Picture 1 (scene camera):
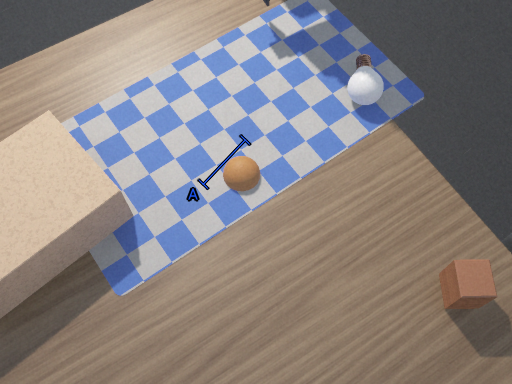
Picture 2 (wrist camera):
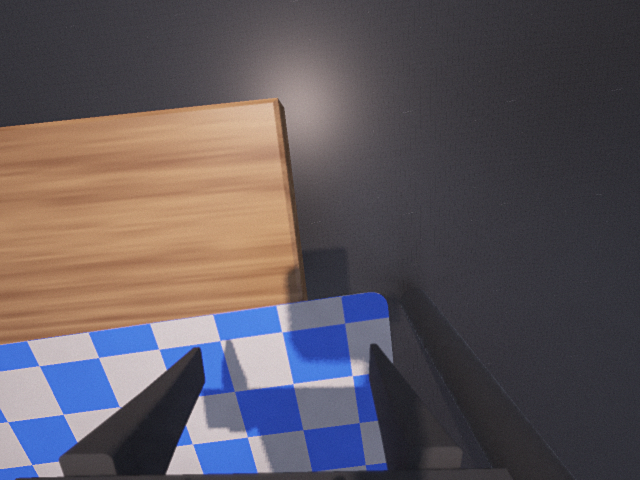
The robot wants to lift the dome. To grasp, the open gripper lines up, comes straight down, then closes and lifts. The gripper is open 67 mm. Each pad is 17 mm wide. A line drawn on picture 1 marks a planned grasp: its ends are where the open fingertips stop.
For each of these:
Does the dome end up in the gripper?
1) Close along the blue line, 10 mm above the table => No
